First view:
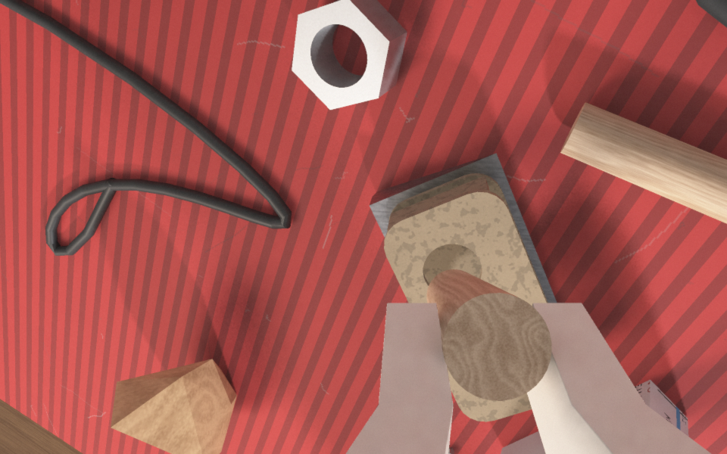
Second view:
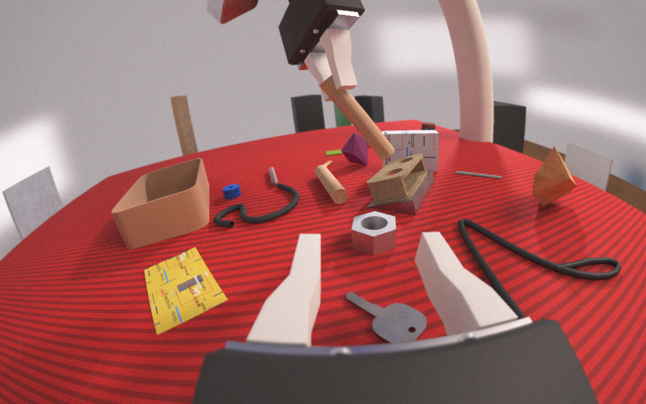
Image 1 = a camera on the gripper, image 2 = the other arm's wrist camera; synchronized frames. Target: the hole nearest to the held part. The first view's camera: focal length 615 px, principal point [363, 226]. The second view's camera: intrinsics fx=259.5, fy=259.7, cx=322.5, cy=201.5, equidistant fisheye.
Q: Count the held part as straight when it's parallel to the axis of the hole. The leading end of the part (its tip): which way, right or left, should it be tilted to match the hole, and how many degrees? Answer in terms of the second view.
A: Left, 18°
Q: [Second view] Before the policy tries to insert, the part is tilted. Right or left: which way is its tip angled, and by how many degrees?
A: Right, 18 degrees
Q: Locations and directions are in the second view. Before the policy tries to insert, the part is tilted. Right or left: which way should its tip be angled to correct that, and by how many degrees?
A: Left, 18 degrees
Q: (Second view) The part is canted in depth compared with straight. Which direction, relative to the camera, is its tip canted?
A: Away from the camera
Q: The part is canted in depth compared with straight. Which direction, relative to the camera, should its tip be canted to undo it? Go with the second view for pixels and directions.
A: Toward the camera
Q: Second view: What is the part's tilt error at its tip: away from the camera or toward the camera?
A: The tip is off by 13° away from the camera.
